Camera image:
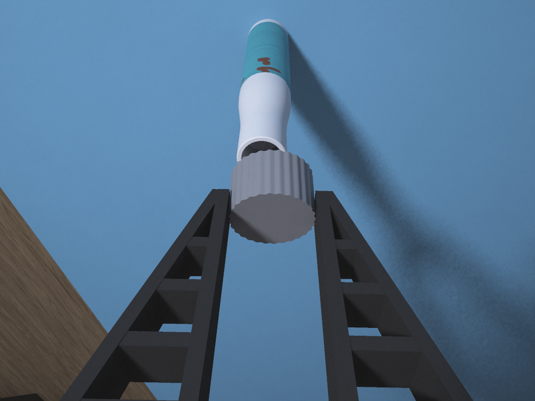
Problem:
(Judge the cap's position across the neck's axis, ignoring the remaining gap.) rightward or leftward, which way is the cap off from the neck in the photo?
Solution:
rightward

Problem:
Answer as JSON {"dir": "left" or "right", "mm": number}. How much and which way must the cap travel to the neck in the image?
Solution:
{"dir": "left", "mm": 2.8}

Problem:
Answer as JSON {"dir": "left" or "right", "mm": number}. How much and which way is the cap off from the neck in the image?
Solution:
{"dir": "right", "mm": 2.8}

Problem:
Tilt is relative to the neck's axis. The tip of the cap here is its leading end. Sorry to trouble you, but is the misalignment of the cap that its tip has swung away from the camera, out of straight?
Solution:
No
